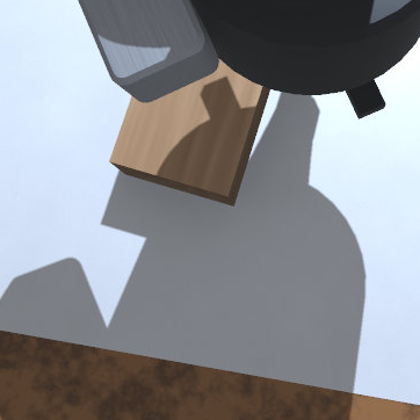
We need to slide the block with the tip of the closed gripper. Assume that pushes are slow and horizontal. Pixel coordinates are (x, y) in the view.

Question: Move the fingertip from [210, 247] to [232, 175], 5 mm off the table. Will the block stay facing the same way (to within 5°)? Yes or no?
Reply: No
